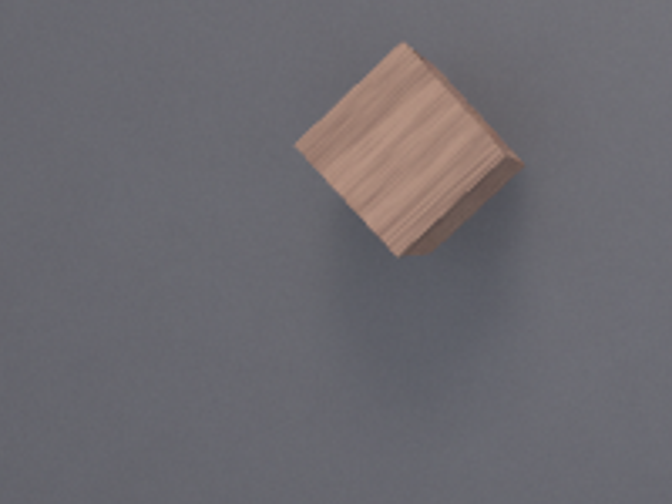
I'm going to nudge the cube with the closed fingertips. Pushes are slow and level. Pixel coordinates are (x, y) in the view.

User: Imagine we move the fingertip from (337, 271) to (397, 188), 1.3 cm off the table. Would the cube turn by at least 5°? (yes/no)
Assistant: no
